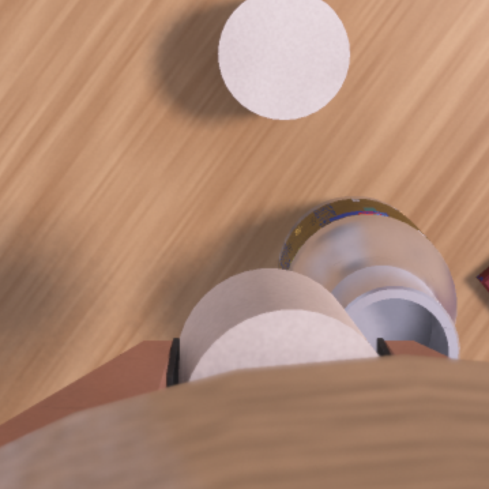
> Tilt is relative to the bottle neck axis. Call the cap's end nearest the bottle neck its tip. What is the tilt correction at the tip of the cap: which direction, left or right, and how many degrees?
Right, 5°
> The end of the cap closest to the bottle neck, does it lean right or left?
It leans left.
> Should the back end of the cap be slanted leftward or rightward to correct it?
It should be slanted leftward.
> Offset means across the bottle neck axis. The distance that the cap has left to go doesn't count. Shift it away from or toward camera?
Away
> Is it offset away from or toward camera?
Toward
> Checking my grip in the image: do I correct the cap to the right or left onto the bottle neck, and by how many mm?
Right, 20.4 mm
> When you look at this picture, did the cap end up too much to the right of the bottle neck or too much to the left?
left
